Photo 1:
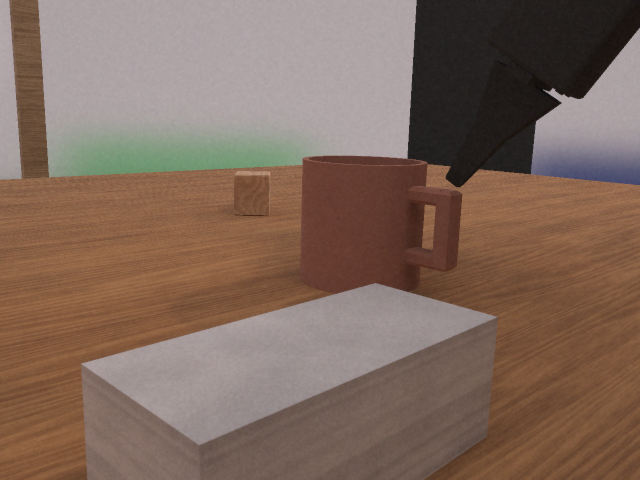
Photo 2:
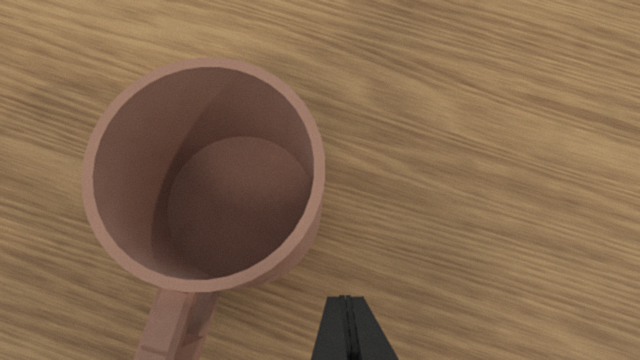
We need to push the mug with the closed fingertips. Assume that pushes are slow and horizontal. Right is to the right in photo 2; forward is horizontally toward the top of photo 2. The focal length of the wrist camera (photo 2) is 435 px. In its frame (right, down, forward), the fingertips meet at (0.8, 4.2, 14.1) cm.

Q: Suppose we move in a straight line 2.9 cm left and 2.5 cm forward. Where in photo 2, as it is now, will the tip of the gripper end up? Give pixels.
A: (258, 232)

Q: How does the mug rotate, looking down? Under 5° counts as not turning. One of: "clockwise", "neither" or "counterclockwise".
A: neither
